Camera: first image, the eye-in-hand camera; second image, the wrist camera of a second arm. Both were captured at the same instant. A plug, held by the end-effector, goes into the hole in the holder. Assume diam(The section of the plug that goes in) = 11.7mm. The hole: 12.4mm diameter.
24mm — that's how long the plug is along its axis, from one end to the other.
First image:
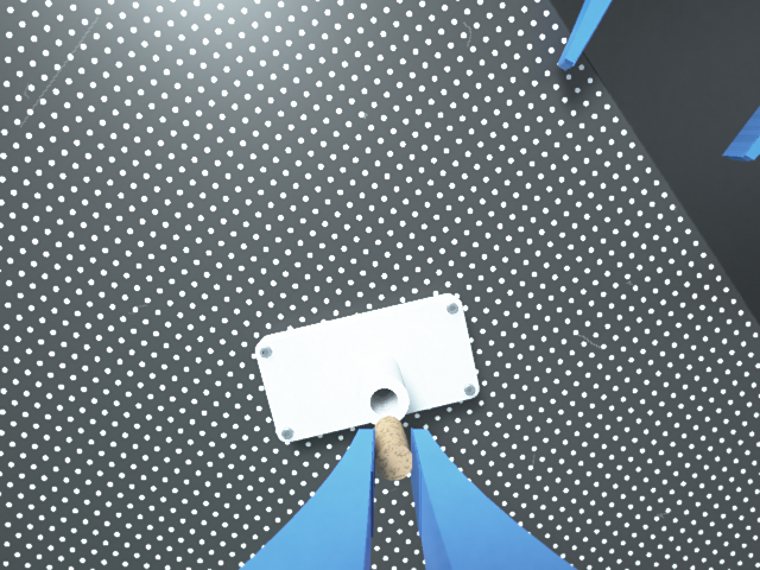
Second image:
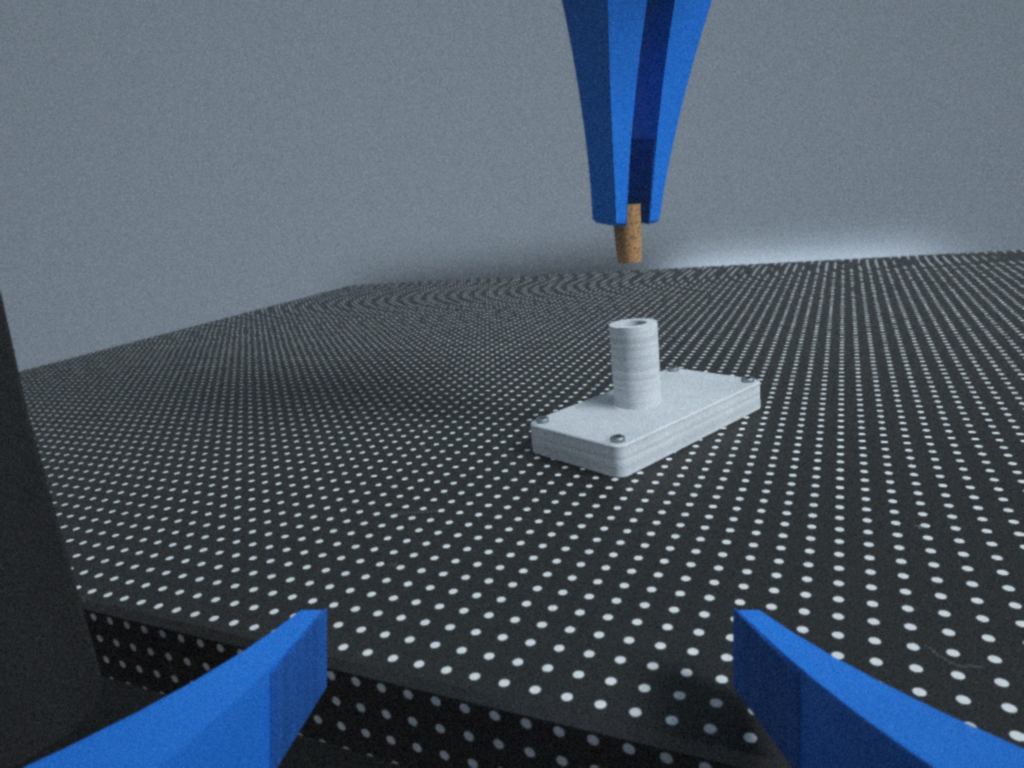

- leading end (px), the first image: (388, 429)
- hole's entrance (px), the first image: (384, 402)
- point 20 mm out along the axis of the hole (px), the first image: (387, 421)
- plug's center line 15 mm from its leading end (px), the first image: (392, 448)
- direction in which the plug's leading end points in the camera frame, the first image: [-0.06, -0.11, 0.99]
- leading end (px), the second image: (629, 261)
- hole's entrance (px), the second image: (632, 323)
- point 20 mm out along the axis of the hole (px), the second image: (630, 279)
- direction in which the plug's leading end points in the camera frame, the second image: [0.11, 0.96, 0.27]
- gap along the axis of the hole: 28 mm
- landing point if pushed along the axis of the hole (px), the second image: (633, 323)
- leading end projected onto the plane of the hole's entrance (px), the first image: (384, 401)
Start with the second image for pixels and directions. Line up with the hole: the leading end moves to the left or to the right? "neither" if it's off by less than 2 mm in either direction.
neither
